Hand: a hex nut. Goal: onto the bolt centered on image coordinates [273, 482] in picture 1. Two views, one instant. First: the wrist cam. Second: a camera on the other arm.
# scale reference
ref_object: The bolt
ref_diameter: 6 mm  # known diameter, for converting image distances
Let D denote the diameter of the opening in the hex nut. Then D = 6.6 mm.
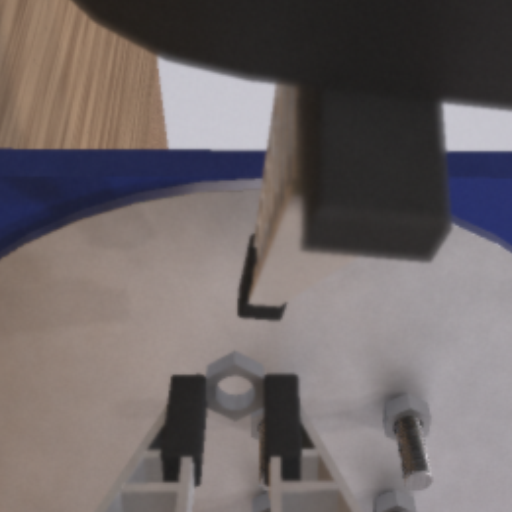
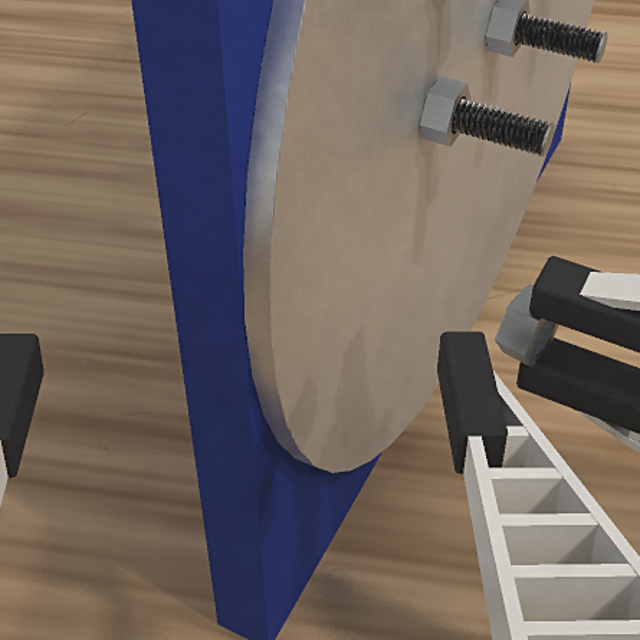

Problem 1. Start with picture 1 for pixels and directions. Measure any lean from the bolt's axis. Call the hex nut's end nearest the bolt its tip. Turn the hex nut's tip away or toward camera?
toward
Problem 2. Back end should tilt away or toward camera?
away
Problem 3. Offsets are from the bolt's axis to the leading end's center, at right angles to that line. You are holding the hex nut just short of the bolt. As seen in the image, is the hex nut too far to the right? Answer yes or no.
No
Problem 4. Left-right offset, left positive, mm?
7.3 mm
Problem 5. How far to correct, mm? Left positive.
-7.3 mm
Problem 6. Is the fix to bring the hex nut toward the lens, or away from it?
Away from the lens, 33.9 mm.
